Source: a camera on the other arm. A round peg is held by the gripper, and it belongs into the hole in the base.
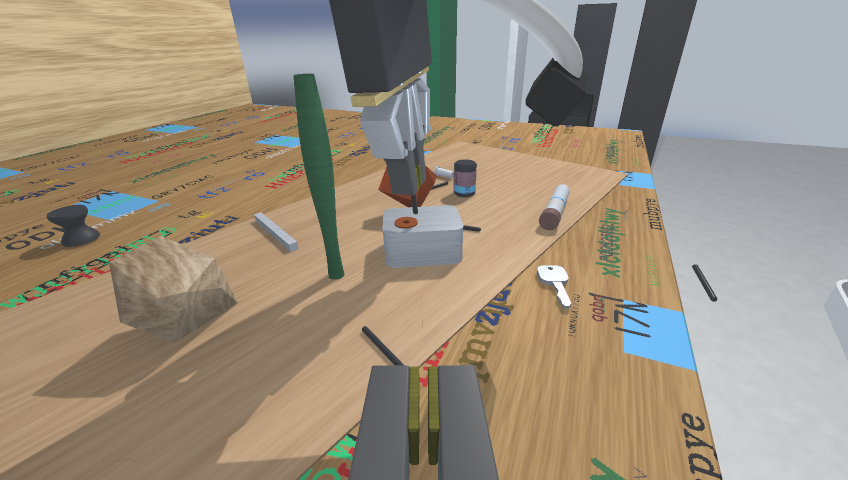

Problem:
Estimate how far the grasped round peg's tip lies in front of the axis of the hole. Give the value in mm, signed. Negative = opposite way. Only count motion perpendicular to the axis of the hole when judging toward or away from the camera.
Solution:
3.6
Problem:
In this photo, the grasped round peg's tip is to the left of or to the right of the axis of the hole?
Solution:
right
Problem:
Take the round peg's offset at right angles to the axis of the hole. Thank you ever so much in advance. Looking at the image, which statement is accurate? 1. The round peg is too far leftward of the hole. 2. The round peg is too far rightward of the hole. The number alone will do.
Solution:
2
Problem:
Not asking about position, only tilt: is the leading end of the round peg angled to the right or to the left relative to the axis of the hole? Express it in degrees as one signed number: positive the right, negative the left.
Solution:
5.1
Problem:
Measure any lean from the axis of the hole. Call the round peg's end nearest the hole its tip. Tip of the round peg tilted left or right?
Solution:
Right
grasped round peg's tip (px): (415, 214)
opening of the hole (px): (406, 221)
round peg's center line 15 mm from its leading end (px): (413, 197)
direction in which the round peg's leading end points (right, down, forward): [0.11, 0.82, 0.56]
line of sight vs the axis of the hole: 63.3°
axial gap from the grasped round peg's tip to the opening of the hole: 8.3 mm
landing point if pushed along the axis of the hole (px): (416, 223)
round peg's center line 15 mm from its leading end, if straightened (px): (415, 196)
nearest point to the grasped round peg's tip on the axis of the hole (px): (405, 212)
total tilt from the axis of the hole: 6.6°
